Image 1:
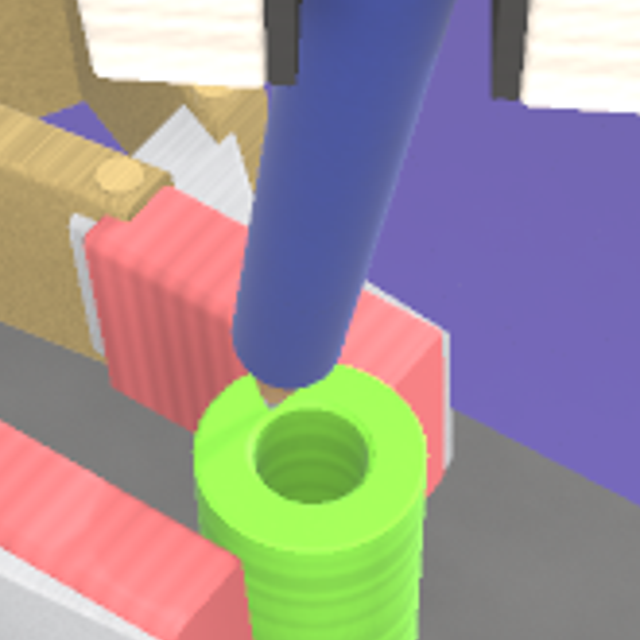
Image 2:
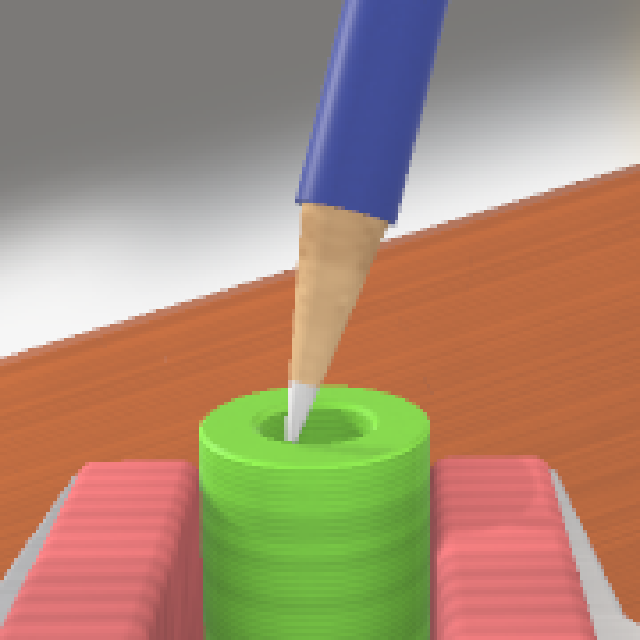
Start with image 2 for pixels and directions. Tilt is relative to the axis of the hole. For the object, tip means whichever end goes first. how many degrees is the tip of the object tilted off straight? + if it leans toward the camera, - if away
+16°
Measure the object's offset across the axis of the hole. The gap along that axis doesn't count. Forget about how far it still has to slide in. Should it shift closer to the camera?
No
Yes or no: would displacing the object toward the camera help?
No
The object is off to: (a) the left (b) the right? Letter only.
a
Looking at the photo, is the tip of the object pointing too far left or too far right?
It's pointing too far left.
